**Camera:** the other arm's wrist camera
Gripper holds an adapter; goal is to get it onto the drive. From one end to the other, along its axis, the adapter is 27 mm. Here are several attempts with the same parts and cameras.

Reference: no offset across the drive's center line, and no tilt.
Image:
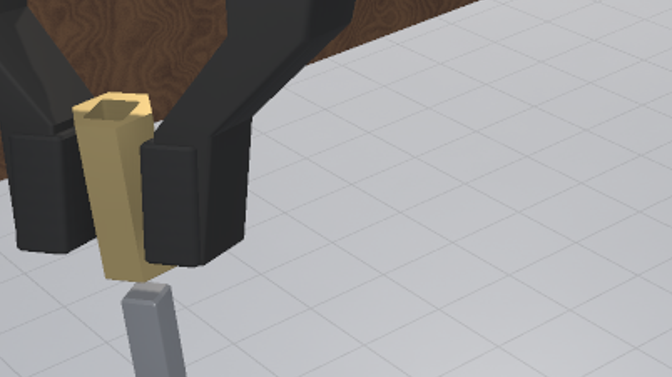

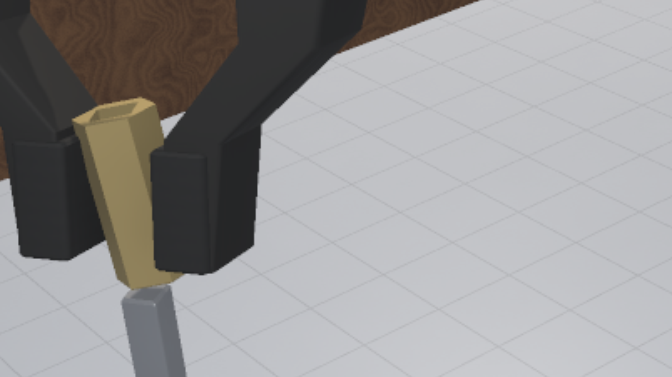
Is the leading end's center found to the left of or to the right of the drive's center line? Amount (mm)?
Right, 2 mm
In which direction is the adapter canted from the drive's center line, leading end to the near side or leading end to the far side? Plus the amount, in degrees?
Near side, 11 degrees
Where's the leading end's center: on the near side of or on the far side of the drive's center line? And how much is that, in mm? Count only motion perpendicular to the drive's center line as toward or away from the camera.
Near side, 2 mm

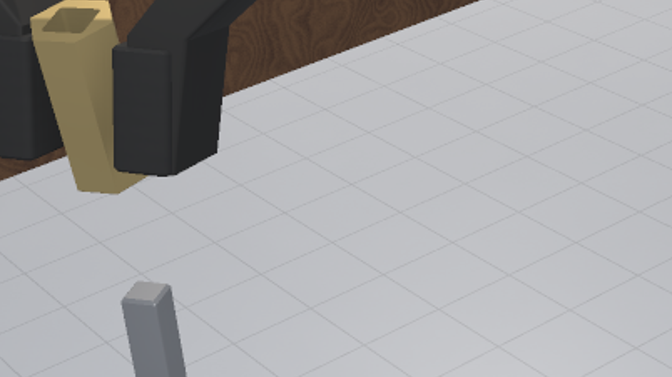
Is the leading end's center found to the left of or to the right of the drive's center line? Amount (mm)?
Left, 1 mm
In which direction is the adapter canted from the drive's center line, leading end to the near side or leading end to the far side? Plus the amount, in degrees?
Far side, 7 degrees
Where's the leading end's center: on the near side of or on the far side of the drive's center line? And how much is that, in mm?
Far side, 1 mm

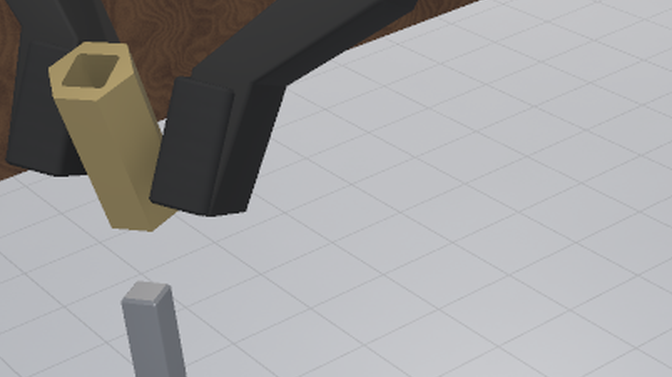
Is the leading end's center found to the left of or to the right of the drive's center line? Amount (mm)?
Right, 3 mm
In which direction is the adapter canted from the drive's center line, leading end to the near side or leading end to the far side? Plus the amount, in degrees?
Far side, 16 degrees
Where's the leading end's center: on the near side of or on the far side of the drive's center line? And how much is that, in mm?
Near side, 8 mm

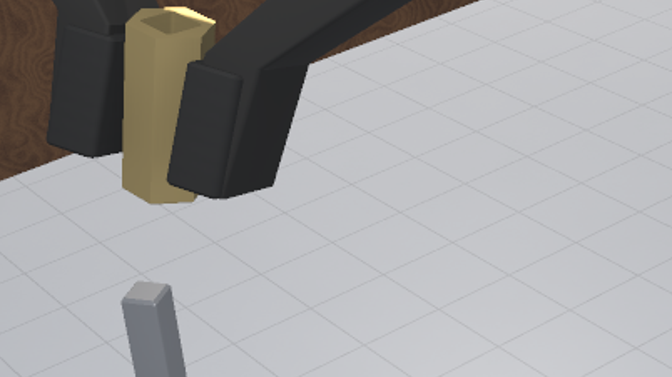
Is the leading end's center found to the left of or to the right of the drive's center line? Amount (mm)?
Right, 6 mm
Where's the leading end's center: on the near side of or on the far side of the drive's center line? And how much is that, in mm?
Near side, 2 mm

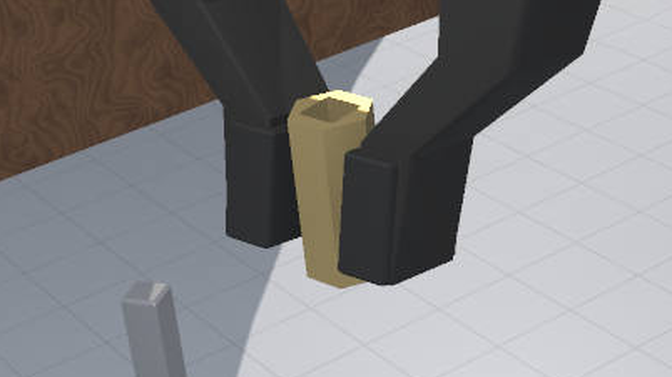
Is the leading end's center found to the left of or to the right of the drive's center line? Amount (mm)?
Right, 32 mm
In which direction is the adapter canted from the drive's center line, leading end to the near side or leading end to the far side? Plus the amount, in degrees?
0 degrees
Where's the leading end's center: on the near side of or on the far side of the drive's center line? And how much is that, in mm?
Near side, 11 mm

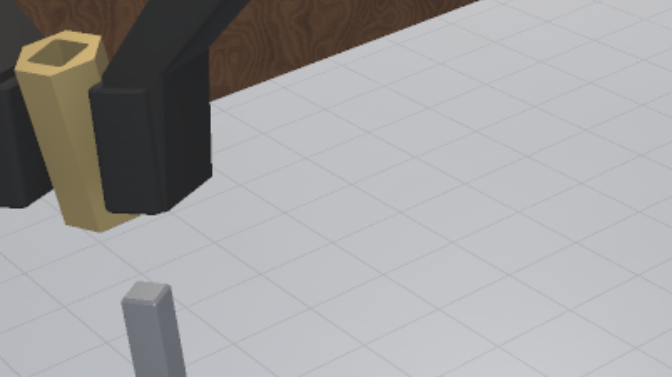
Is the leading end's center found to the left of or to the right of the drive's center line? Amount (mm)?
Left, 4 mm
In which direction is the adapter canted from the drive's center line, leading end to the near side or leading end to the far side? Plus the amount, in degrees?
Far side, 4 degrees
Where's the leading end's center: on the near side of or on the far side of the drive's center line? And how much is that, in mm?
Near side, 7 mm
